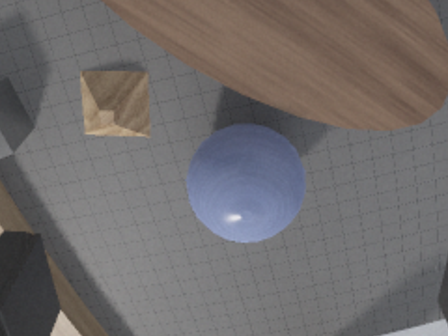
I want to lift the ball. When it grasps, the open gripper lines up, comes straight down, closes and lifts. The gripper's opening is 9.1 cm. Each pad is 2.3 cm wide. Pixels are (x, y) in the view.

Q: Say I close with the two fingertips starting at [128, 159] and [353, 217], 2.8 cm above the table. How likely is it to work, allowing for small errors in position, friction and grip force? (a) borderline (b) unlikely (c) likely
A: c
